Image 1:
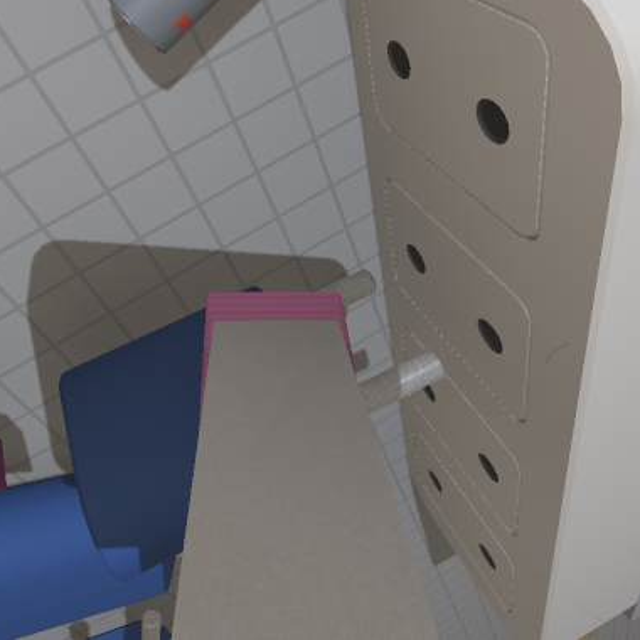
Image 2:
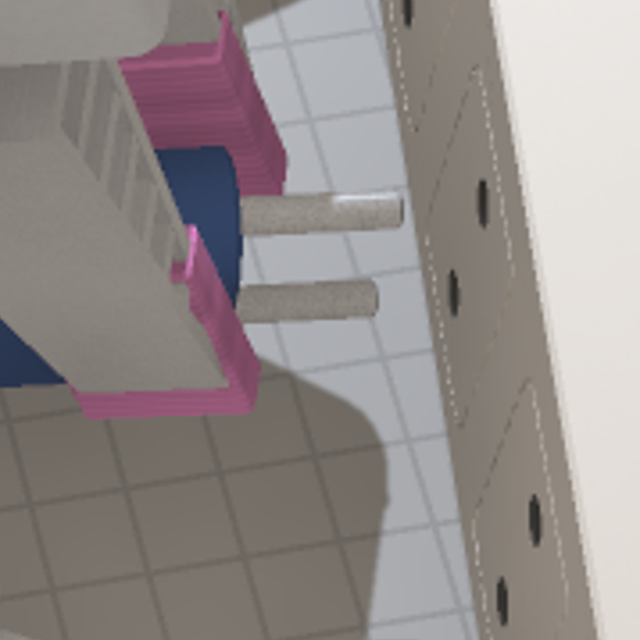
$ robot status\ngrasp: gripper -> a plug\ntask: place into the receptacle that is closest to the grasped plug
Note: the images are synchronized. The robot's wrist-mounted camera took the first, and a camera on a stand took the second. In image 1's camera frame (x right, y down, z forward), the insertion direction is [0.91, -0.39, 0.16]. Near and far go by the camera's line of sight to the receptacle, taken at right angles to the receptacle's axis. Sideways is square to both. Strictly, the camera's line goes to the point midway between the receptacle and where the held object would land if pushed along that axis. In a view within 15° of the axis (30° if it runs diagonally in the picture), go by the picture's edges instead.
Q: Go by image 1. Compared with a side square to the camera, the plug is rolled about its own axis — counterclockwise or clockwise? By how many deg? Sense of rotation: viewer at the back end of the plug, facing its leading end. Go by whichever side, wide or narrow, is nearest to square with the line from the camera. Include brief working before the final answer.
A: Across its leading end, its midline runs from (365, 272) to (446, 372)
Square to the camera, that would run from (367, 252) to (439, 388)
So it's rolled about 36° counterclockwise
Answer: counterclockwise, 36 degrees
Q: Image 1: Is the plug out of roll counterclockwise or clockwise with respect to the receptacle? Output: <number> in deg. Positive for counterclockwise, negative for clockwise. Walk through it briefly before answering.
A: Across its leading end, its midline runs from (365, 272) to (446, 372)
Matched to the receptacle, that would run from (365, 272) to (446, 372)
So it's rolled about 0°
Answer: 0
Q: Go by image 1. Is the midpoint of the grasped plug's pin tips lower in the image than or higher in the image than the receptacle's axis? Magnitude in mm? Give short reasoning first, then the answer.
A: Leading end at (402, 318), receptacle at (450, 294)
Gap along the axis ≈ 8.8 mm
Pushed straight in, it lands at (449, 294)
Its miss has a component of 0.4 px toward the top of the picture
Scale that way ≈ 6.55 px/mm
Offset = 0.4 / 6.55 = 0.1 mm
Answer: higher, 0.1 mm
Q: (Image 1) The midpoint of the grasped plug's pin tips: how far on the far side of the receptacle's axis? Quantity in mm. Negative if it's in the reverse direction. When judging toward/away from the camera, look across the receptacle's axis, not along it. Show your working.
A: Image 1: leading end at (402, 318), receptacle at (450, 294)
Image 2: leading end at (388, 254), receptacle at (467, 249)
Let g be the gap along the axis, d the offset away from image 1's camera, and s the offset downward in image 1
s ≈ -0.1 mm
In image 1 it looks 8.2 mm out along the axis: 0.93 g + 0.36 d = 8.2
In image 2 it looks 0.1 mm across the axis (down is positive): 1.0 d + 0.08 s = 0.1
Solving: g = 8.8 mm, d = 0.1 mm
Answer: 0.1
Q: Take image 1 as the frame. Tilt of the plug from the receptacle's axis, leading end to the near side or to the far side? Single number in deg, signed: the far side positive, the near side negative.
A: 0
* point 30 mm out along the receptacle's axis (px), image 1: (282, 377)
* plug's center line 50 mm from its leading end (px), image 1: (104, 461)
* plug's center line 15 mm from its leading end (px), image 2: (252, 261)
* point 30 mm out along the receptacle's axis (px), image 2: (196, 262)
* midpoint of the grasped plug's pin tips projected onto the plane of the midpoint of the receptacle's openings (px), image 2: (467, 250)
